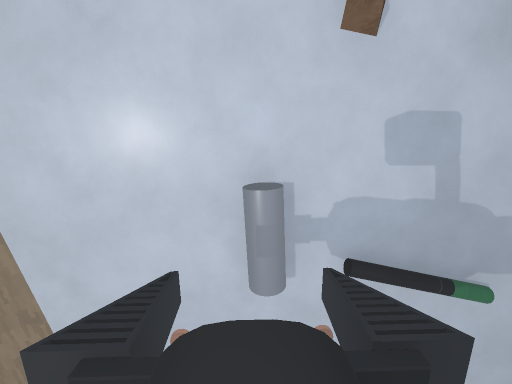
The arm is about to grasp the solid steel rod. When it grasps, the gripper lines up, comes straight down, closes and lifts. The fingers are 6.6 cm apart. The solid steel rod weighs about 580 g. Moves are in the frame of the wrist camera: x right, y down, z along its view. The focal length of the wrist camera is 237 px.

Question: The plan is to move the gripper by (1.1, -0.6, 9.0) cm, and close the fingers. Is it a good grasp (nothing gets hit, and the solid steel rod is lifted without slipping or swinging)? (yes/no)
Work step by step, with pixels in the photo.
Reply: Open fingertips: (227, 236) and (305, 234)
Their height above the table: 1.5 cm
Way in: clear.
The fingers overlap it by 1.7 cm from their tips.
Width at the pads: 3.2 cm
Once gripped, the pads press on it head-on.
Weight: about 580 g
Center of mass: (265, 237), 0.1 cm horizontally from the middle of where it's gripped
The pads can hold that.
Answer: yes

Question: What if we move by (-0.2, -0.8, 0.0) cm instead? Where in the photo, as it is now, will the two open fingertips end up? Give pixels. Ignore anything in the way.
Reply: (176, 270) and (318, 267)

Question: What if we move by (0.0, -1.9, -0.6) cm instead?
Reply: (175, 248) and (326, 245)

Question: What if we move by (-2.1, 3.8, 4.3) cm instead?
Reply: (169, 319) and (271, 317)

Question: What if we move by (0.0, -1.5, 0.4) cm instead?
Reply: (182, 251) and (320, 248)
